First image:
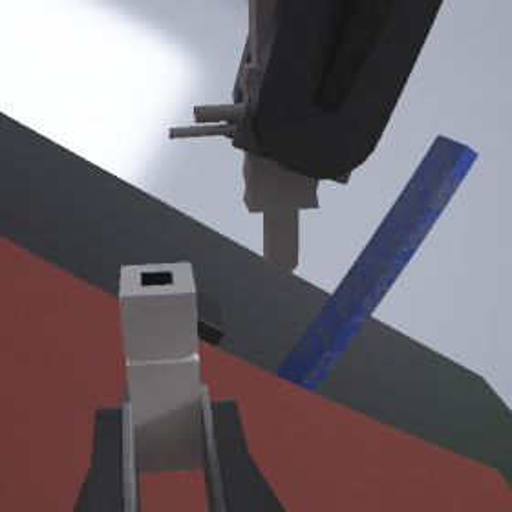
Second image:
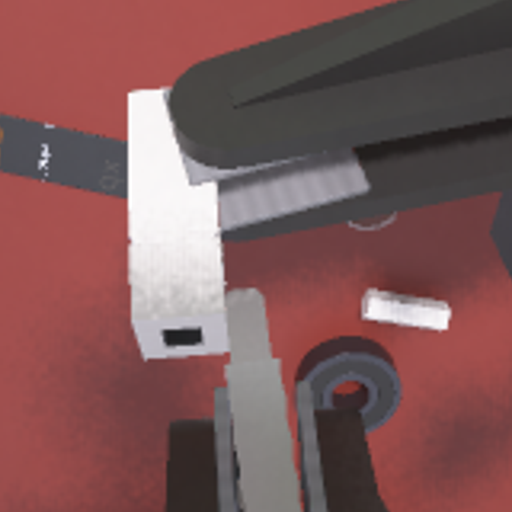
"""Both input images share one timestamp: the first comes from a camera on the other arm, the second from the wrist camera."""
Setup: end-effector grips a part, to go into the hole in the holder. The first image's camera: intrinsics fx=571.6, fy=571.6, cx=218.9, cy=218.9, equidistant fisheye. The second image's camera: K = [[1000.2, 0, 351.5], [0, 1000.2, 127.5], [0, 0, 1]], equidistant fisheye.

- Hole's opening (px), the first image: [156, 278]
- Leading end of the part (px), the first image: [280, 268]
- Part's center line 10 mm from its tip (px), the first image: [280, 201]
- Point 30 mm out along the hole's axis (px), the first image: [147, 81]
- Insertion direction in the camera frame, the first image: [0.01, 0.95, 0.32]
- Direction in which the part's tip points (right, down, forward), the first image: [0.04, 0.93, 0.35]
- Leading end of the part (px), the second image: [242, 295]
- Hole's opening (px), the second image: [182, 337]
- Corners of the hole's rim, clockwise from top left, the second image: [162, 331], [199, 328], [202, 343], [166, 346]
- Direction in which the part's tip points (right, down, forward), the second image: [-0.16, -0.81, 0.56]
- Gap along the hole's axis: 0.40 cm
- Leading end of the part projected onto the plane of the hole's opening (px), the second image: [239, 262]
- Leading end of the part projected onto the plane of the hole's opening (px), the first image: [279, 293]
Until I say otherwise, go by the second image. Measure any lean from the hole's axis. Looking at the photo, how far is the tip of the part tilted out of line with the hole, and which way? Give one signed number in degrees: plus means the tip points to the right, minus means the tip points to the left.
-2°
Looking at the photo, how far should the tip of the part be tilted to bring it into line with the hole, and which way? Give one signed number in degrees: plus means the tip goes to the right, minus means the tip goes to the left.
2°
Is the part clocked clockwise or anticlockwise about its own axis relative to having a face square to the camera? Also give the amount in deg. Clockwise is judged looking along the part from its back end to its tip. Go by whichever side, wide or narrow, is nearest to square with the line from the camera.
Hard to tell from this view: somewhere between 32° clockwise and 7° anticlockwise. I'd look again from closer, or from another side.
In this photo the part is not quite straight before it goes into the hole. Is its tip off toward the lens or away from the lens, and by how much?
Toward the lens, 2°
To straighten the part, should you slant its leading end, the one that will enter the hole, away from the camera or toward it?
away
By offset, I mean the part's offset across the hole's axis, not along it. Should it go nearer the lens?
No
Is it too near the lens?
Yes
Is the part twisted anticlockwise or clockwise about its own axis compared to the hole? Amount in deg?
Clockwise, 1°
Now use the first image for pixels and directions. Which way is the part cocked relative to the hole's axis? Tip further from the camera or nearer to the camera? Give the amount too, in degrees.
Further, 2°
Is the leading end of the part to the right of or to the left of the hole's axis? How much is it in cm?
Right, 1.84 cm
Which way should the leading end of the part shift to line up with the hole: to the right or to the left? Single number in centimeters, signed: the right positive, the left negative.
-1.84
